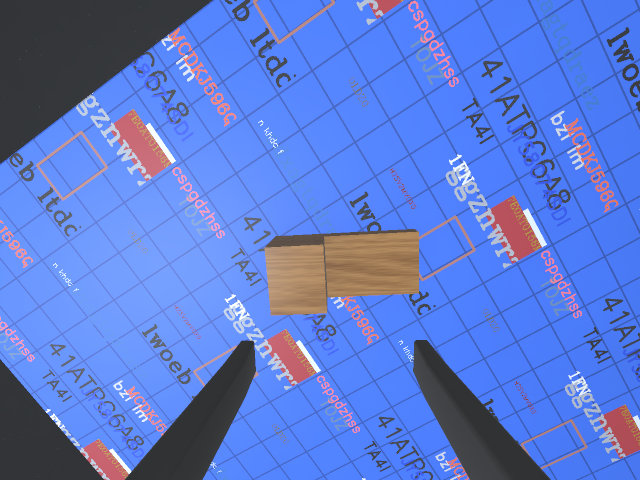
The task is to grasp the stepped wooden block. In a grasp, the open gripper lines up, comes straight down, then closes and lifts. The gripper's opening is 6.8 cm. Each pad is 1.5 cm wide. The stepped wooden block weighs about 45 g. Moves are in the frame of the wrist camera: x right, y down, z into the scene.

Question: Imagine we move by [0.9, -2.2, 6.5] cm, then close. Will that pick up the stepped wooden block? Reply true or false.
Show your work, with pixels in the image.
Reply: Open fingertips: [290, 285] and [398, 284]
Their height above the table: 1.6 cm
Way in: a finger hits the stepped wooden block at [276, 284].
Answer: false
